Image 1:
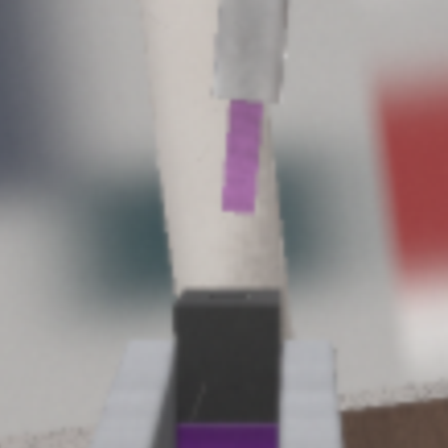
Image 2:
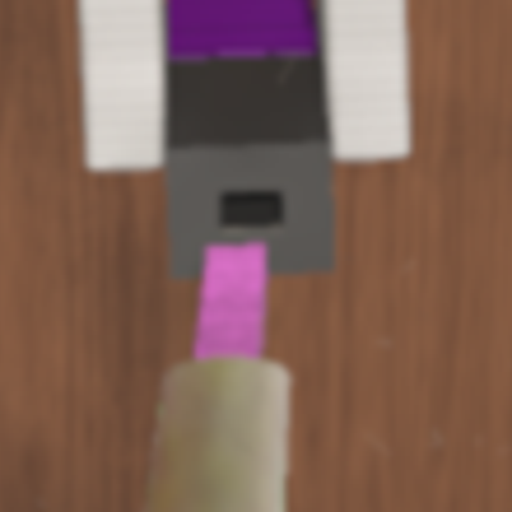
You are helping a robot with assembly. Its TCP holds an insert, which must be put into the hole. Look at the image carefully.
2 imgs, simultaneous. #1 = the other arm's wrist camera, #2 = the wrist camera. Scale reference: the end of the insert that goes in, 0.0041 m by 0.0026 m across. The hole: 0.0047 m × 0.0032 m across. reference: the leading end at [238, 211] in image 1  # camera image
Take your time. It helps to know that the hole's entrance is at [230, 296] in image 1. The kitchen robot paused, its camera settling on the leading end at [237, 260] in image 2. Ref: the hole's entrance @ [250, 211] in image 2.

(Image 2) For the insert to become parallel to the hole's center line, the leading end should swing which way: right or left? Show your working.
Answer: Leading end at [237, 260]
20 mm back along its center line: [219, 443]
If it were straight, that would be at [245, 442]
The difference has a component of 25.4 px left
At about 15.82 px/mm, that's 25.4 / 15.82 = 1.6 mm
Its tail end leans asin(1.6 / 20) = 5° that way, so its leading end points right
Answer: left
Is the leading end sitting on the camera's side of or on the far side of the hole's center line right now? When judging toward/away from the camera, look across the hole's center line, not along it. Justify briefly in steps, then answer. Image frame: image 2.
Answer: Image 2: leading end at [237, 260], hole at [250, 211]
Image 1: leading end at [238, 211], hole at [230, 296]
Let g be the gap along the axis, d the offset away from image 2's camera, and s the offset to the right in image 2
s ≈ -1.2 mm
In image 2 it looks 3.4 mm out along the axis: 0.53 g + 0.85 d + 0.01 s = 3.4
In image 1 it looks 10.2 mm out along the axis: 0.98 g + 0.18 d + 0.01 s = 10.2
Solving: g = 10.9 mm, d = -2.8 mm
Answer: camera's side
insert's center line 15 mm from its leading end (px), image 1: [247, 89]
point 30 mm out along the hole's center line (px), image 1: [229, 56]
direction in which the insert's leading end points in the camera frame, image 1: [-0.08, 0.99, 0.07]
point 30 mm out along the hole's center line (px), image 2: [264, 469]
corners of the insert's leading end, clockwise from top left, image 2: [208, 245], [264, 244], [267, 275], [211, 277]
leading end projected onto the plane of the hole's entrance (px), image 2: [234, 180]
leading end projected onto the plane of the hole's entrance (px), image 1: [238, 300]
